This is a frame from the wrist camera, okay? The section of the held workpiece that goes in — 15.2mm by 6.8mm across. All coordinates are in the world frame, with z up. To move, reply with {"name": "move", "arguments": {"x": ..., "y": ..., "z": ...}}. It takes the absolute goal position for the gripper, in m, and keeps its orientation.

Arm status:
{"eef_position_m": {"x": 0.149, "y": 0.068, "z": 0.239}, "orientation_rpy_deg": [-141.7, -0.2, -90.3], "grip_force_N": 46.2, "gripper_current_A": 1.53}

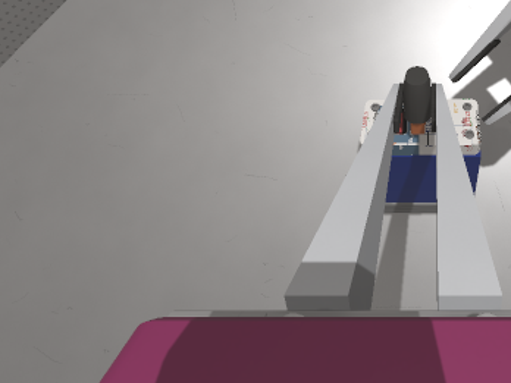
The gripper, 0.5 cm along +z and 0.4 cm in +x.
{"name": "move", "arguments": {"x": 0.153, "y": 0.068, "z": 0.244}}
